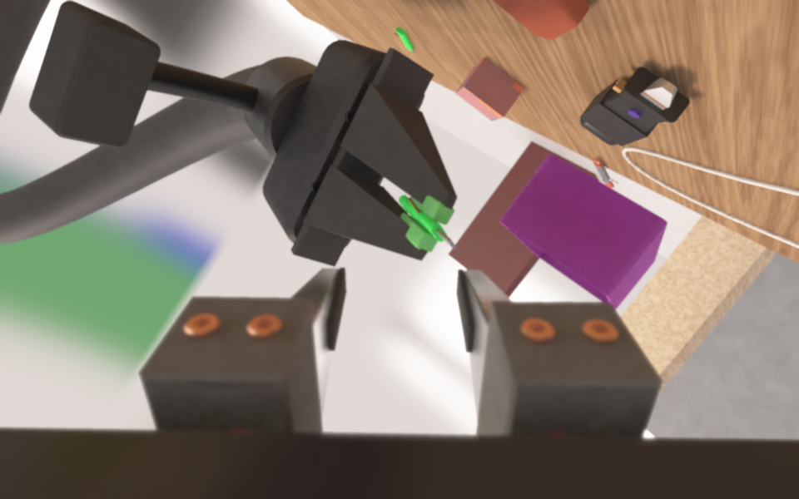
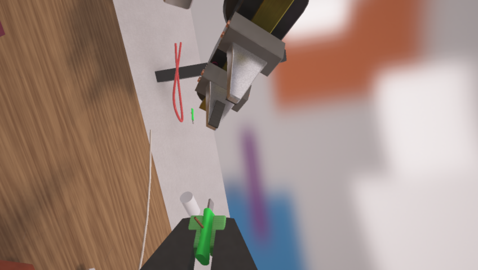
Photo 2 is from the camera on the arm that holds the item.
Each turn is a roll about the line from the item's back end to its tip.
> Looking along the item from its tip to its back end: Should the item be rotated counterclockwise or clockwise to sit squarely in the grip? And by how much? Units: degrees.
Counterclockwise, 26°
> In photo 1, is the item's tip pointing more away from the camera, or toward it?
Toward
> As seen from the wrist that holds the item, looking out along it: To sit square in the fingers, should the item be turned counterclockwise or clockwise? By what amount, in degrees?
Clockwise, 26°
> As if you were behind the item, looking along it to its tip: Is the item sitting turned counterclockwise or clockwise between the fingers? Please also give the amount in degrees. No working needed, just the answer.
Counterclockwise, 26°
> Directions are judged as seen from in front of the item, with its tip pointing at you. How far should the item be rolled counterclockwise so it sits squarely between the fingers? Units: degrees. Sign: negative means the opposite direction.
+26
